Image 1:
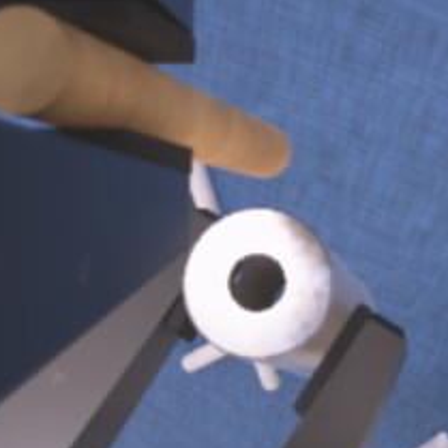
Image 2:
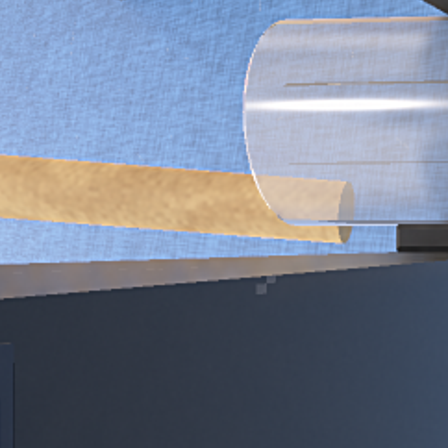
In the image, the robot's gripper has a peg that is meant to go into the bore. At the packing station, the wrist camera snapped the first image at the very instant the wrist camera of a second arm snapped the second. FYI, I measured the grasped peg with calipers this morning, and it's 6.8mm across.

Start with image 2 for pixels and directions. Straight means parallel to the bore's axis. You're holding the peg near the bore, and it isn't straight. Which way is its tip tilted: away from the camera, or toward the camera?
away

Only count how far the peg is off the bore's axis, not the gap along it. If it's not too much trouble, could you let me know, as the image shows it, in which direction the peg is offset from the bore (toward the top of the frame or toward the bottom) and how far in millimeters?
Toward the bottom of the frame, 9.1 mm

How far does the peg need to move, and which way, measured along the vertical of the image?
9.1 mm toward the top

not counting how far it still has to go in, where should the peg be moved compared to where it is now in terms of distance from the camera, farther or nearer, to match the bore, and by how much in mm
nearer, 14.0 mm

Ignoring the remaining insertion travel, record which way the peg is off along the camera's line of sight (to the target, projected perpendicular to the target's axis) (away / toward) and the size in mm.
Away, 14.0 mm

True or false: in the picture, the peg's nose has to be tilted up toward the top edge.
True

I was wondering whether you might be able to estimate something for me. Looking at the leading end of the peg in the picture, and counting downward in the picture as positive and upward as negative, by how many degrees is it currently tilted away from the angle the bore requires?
+5°
